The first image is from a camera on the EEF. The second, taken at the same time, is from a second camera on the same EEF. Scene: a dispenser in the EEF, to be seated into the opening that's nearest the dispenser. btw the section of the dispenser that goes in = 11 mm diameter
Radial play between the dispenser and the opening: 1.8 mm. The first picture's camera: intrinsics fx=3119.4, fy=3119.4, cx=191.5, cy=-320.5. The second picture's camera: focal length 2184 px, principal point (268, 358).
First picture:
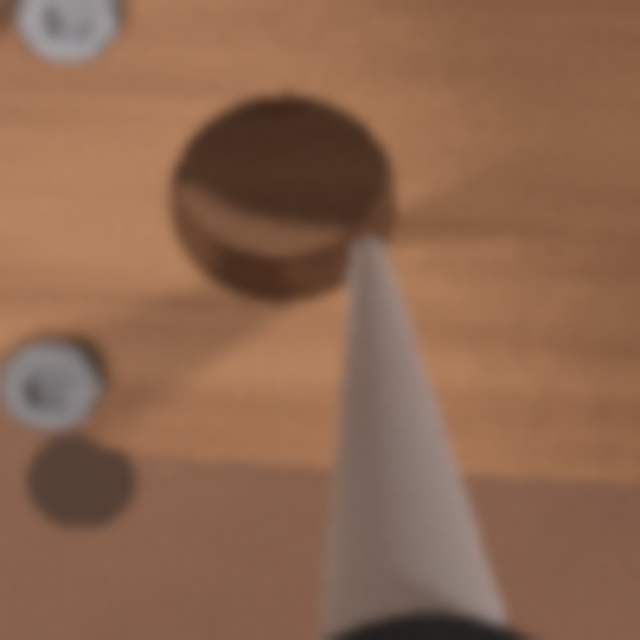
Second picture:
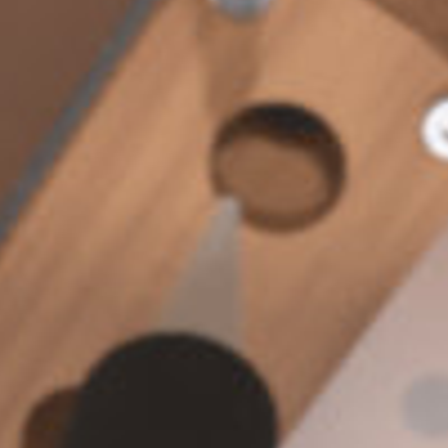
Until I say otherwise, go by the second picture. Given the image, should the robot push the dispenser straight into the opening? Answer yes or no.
No. Shift the dispenser 3.9 mm right and 4.4 mm towards the camera. Then push it straight in.
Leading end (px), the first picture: (369, 253)
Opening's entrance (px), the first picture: (283, 199)
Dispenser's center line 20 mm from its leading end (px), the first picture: (387, 412)
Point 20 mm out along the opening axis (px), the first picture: (293, 355)
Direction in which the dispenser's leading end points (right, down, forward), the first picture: [0.00, -0.27, 0.96]
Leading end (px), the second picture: (228, 206)
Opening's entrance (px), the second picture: (277, 168)
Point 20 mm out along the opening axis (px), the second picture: (262, 234)
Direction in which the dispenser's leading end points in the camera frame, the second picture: [0.06, -0.40, 0.92]
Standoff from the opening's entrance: 2.4 mm
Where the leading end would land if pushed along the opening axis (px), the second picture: (231, 198)
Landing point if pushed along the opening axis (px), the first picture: (367, 236)
